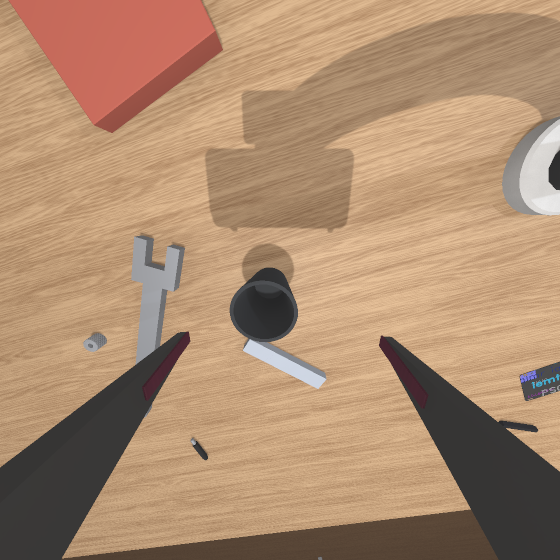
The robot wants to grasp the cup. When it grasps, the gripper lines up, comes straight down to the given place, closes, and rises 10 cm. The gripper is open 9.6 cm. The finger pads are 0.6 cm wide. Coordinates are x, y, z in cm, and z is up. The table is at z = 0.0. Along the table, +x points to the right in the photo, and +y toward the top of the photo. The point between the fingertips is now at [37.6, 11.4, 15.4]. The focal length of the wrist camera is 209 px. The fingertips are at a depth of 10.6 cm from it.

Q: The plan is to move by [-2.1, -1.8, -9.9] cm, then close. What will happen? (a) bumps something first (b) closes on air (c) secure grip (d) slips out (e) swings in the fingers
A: c

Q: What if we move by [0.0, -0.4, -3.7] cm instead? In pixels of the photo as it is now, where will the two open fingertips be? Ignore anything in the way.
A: [213, 310] and [355, 312]

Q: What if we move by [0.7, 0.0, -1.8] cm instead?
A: [214, 319] and [378, 322]

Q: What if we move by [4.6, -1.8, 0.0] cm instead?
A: [279, 367] and [462, 371]

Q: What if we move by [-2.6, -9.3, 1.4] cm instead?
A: [158, 483] and [321, 489]

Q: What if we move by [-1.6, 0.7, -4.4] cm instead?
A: [193, 291] and [331, 293]

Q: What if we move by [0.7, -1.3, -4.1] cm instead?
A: [226, 318] and [361, 321]

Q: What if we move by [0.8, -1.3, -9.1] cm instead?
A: [242, 293] and [344, 294]

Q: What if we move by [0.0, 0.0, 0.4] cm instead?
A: [186, 340] and [382, 345]
